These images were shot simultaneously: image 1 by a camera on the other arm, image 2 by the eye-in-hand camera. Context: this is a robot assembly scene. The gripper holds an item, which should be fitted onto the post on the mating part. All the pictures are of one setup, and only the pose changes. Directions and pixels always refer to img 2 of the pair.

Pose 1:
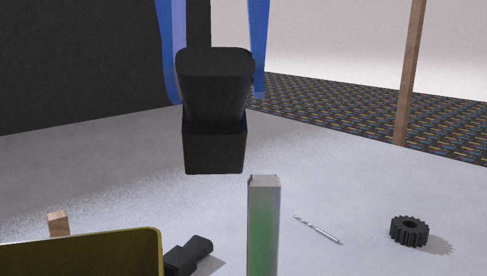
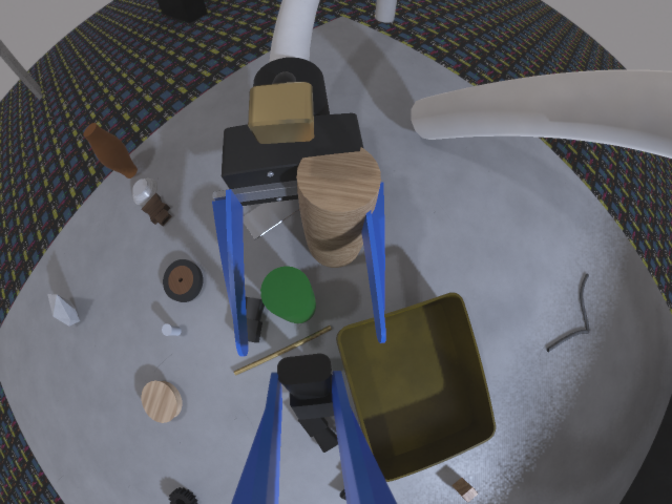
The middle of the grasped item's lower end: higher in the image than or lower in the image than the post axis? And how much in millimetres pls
7.9 mm lower
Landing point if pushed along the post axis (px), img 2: x=316, y=402
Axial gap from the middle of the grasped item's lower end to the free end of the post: 4.7 mm

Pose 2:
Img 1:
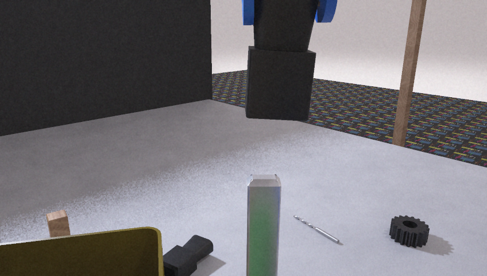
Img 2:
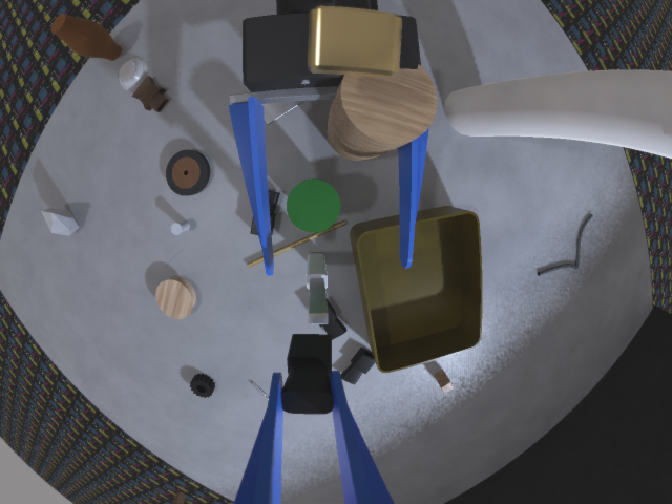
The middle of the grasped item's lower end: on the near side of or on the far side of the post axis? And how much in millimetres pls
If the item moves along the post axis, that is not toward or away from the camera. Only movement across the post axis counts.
5.1 mm to the far side
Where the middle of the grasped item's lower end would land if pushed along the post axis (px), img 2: x=312, y=327
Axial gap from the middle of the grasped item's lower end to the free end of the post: 22.8 mm

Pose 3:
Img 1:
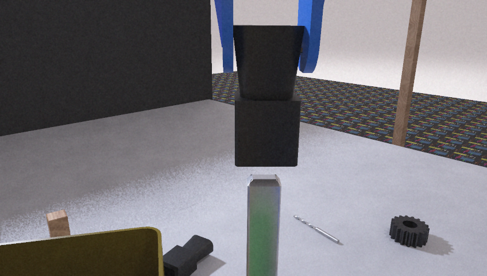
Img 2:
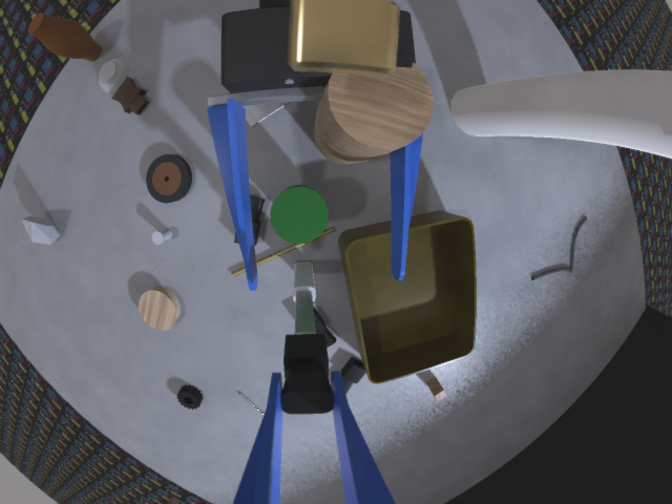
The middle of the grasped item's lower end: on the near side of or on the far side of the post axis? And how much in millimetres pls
0.0 mm
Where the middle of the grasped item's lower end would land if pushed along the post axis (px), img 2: x=305, y=340
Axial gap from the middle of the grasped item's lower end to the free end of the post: 7.5 mm

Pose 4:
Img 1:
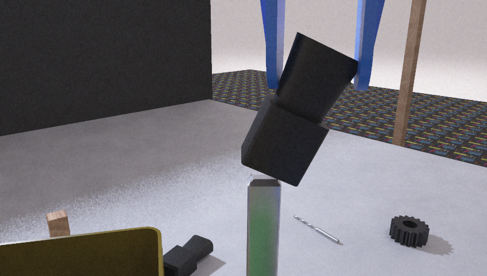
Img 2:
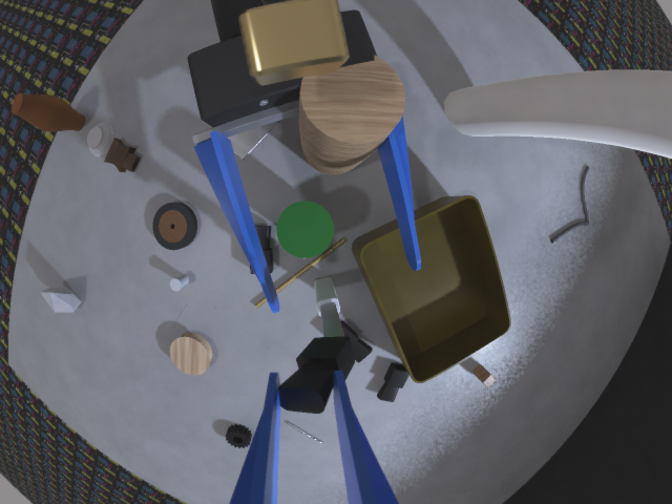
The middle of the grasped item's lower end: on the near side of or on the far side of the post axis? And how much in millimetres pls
1.2 mm to the near side
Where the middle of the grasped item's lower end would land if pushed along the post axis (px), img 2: x=333, y=346
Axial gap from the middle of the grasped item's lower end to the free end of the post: 4.9 mm
